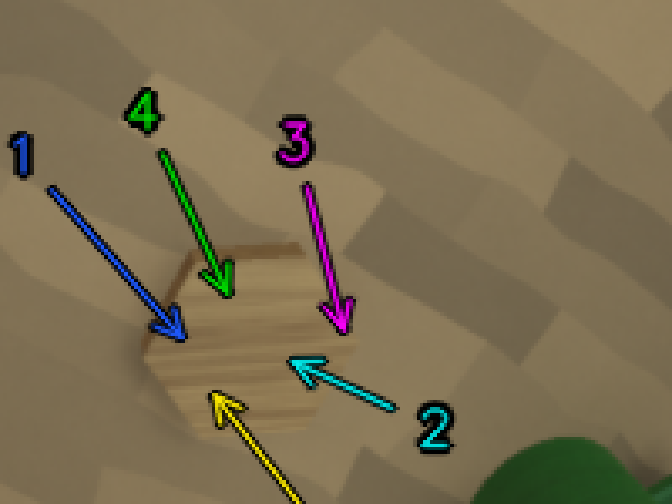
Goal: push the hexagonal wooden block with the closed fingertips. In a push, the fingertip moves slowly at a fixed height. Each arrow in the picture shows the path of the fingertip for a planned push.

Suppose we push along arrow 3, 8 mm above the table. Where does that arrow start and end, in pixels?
From [307, 186] to [343, 329]

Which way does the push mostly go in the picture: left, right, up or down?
down

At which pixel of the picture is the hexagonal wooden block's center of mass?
[249, 341]

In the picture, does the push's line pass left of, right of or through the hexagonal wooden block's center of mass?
Right of it

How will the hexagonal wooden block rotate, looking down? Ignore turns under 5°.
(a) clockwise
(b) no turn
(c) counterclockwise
a
